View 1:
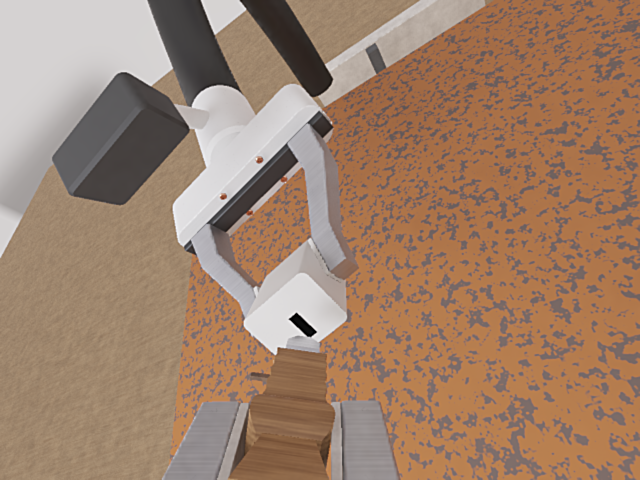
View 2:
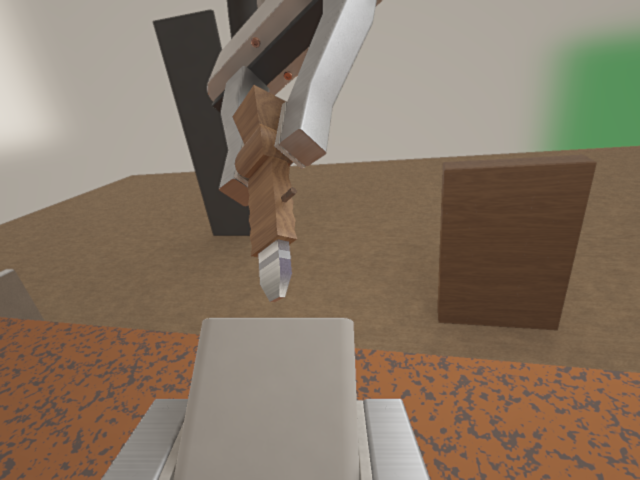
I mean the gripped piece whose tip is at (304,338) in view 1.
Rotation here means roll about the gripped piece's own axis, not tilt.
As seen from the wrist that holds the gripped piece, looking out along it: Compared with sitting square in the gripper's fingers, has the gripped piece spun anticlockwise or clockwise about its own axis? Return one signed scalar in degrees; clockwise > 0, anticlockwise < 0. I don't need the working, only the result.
10
